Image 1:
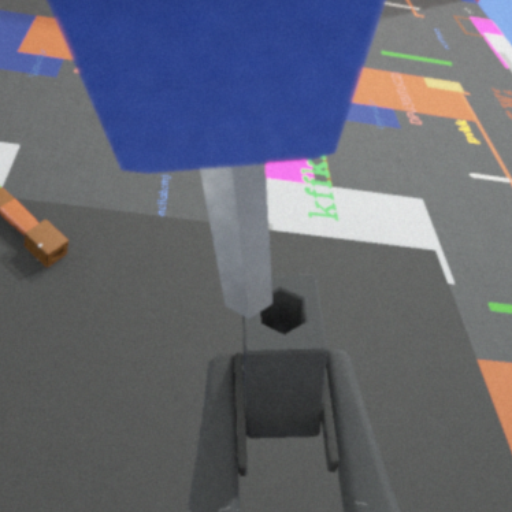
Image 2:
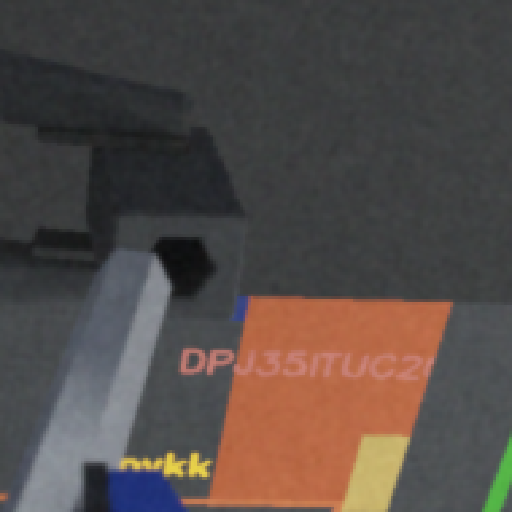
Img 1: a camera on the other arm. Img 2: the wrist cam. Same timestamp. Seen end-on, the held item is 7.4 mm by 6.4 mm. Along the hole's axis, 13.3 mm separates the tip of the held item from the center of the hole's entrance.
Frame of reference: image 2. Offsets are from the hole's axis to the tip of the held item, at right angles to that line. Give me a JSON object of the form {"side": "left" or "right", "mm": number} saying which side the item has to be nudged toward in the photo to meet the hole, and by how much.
{"side": "right", "mm": 4.4}

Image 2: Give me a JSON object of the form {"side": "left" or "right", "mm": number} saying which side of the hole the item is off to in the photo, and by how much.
{"side": "left", "mm": 4.4}

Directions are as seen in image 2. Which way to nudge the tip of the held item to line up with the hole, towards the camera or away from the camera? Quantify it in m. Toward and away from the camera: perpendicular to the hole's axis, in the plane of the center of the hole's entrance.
Away, 0.0073 m

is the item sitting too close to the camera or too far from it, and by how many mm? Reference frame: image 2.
too close to the camera, 7.3 mm

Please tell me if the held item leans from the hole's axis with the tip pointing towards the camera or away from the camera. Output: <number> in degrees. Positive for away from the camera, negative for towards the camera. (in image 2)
7.6

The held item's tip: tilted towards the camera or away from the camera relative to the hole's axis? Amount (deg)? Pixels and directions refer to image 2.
Away, 7.6°

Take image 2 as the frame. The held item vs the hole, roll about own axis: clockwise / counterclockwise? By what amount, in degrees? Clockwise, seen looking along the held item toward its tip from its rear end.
Counterclockwise, 0.3°

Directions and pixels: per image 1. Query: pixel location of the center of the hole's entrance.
(282, 310)

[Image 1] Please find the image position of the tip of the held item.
(248, 292)

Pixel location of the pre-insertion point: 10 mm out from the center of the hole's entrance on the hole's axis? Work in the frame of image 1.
(283, 267)

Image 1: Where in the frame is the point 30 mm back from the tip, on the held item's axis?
(234, 172)

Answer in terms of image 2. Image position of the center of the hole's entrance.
(176, 268)

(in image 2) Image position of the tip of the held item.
(133, 280)

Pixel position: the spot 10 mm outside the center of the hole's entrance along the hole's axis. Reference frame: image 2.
(190, 315)

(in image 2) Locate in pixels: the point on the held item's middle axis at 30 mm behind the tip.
(80, 436)

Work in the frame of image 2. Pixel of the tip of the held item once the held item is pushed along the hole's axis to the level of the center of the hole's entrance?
(117, 219)

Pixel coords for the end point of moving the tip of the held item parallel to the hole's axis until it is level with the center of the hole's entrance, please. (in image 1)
(249, 350)

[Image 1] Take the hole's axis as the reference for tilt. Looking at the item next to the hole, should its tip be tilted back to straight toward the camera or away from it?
Its tip should be tilted back toward the camera.

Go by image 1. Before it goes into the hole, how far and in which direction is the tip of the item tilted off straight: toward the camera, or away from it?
15.0° away from the camera

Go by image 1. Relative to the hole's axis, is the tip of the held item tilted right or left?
Right

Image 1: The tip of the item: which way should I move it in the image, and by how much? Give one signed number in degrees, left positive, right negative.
1.6°
